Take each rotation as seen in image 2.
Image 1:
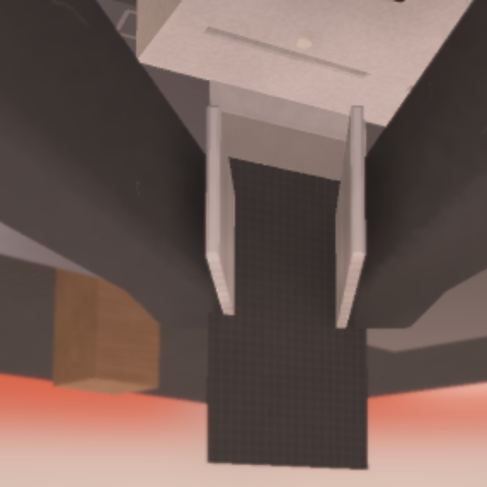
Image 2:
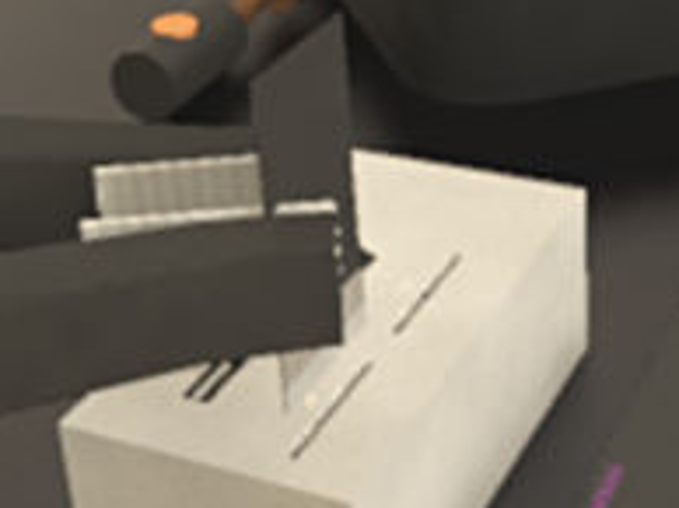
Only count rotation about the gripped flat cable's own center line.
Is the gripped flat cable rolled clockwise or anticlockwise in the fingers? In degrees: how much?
Clockwise, 28.9 degrees

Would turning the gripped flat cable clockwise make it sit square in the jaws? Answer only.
No
